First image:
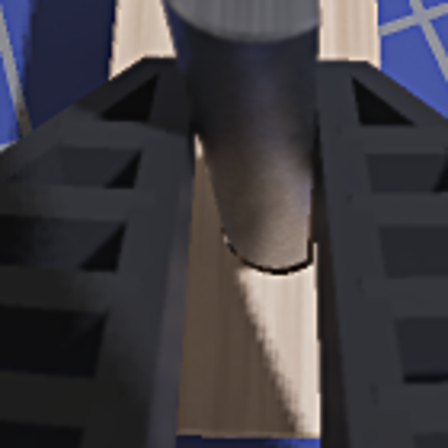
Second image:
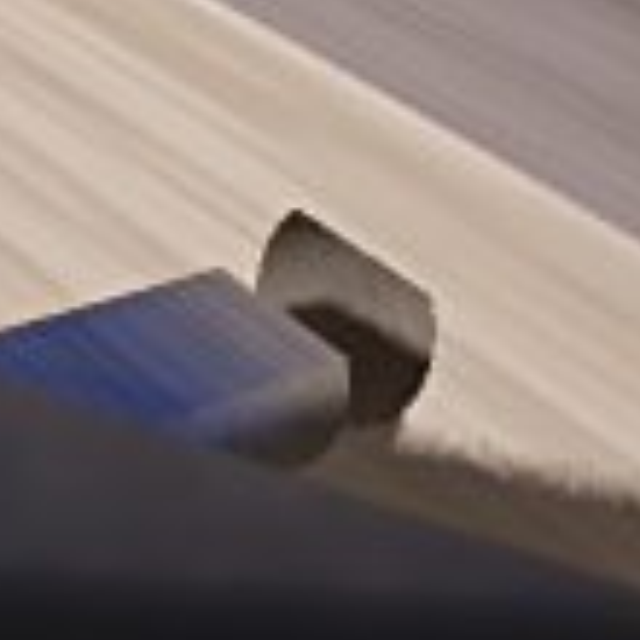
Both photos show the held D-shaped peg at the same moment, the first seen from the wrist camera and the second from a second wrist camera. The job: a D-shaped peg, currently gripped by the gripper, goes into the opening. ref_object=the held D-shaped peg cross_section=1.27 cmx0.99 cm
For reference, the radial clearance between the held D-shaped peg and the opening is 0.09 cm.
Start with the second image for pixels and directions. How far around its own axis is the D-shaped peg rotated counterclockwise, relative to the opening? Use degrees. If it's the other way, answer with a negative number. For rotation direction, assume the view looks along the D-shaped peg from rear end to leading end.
0.0

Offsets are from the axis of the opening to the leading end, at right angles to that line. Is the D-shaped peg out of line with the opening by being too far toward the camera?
Yes

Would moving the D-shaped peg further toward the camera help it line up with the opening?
No

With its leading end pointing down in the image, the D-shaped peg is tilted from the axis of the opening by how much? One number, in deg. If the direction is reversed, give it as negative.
-1.1
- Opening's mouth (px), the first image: (278, 219)
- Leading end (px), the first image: (276, 217)
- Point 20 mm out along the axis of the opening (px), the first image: (283, 177)
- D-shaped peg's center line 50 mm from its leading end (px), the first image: (264, 39)
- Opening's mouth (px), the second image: (342, 314)
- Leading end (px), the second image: (271, 362)
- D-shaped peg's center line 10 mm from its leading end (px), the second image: (142, 406)
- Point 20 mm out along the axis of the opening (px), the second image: (101, 386)
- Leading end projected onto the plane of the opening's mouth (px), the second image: (358, 333)
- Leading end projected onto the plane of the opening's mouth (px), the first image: (274, 231)
